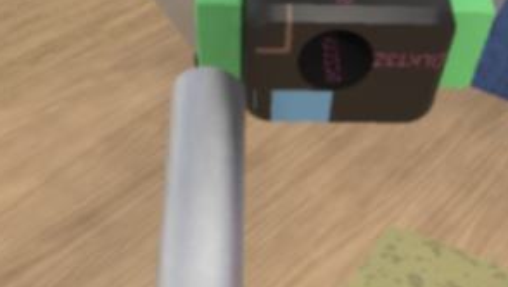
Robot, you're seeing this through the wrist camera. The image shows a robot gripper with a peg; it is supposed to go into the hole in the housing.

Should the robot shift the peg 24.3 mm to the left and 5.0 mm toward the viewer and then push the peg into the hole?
No. That move goes the wrong way. Move the peg 24.3 mm to the right and 5.0 mm toward the viewer. Then slide it straight in.
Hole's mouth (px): (335, 61)
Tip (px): (209, 95)
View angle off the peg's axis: 43.5°
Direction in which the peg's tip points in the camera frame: [-0.01, -0.85, 0.52]

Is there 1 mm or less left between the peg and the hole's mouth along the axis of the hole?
No
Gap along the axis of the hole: 3.2 mm
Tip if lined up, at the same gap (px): (336, 73)
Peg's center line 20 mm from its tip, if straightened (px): (204, 175)
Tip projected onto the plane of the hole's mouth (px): (209, 84)
